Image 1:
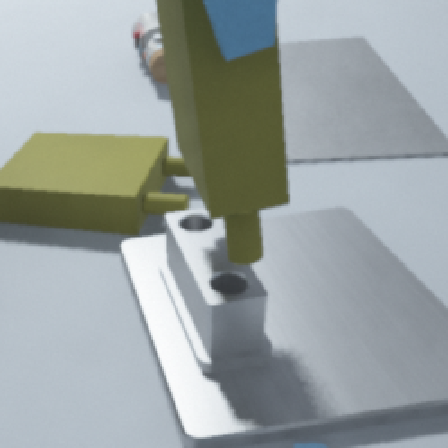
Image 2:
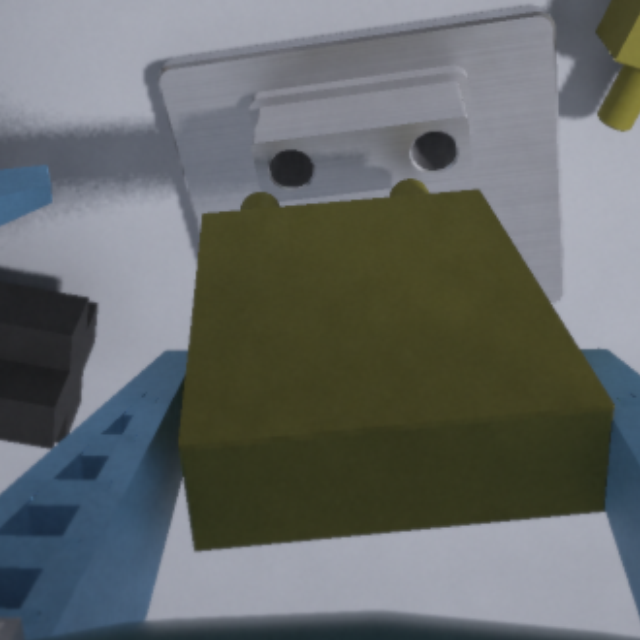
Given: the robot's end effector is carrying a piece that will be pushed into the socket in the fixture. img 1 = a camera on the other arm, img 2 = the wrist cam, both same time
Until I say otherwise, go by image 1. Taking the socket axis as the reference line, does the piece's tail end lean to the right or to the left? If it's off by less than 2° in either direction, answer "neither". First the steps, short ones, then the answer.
Tip at [232, 231]
30 mm back along its center line: [216, 99]
If it were straight, that would be at [238, 101]
The difference has a component of 21.6 px to the left
At about 5.23 px/mm, that's 21.6 / 5.23 = 4.1 mm
Its tail end leans asin(4.1 / 30) = 8° that way, so its tip points to the right
Answer: Left

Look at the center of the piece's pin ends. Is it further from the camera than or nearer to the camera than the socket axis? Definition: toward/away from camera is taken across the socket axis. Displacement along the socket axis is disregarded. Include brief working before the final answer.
Image 1: tip at [232, 231], socket at [211, 250]
Image 2: tip at [334, 201], socket at [362, 161]
Let g be the gap along the axis, d the offset away from image 1's camera, and s the offset to the right in image 1
s ≈ 4.5 mm
In image 1 it looks 4.3 mm out along the axis: 0.83 g + 0.56 d - 0.01 s = 4.3
In image 2 it looks -5.0 mm across the axis (right is positive): 0.98 d - 0.2 s = -5.0
Solving: g = 8.1 mm, d = -4.2 mm
Answer: Nearer

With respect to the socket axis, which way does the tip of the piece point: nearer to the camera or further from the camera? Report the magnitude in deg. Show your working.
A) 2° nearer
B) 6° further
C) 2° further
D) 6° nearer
If it were straight, the piece would be seen about 58° from end-on
It's seen about 64° from end-on
Its tail end leans 64 - 58 = 6° further from the camera, so its tip points nearer to the camera
Answer: D

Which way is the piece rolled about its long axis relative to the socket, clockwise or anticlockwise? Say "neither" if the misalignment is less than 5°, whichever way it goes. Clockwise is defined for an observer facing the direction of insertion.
Clockwise
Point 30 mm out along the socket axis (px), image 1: [214, 132]
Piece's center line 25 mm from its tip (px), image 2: [351, 274]
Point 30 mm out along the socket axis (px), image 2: [364, 259]
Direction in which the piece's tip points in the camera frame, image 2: [-0.05, -0.36, 0.93]
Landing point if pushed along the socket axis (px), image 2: [335, 178]
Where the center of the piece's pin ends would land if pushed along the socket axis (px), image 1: [230, 261]
